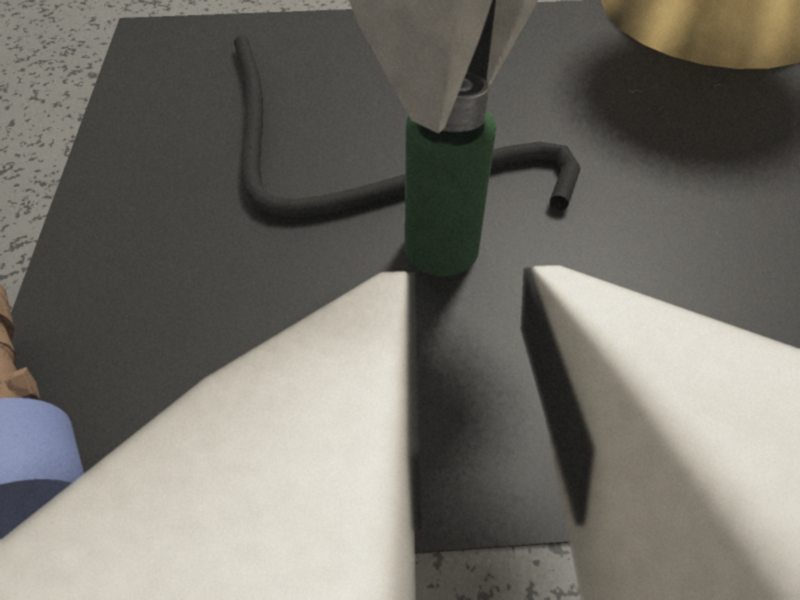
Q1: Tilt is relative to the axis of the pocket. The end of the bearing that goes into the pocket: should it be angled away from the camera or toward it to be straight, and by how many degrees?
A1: Away from the camera, 10.7°
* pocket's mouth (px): [450, 124]
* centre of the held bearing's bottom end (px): [451, 116]
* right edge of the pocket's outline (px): [484, 126]
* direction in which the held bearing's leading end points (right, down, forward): [-0.02, 0.75, 0.66]
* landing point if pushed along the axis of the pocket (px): [450, 124]
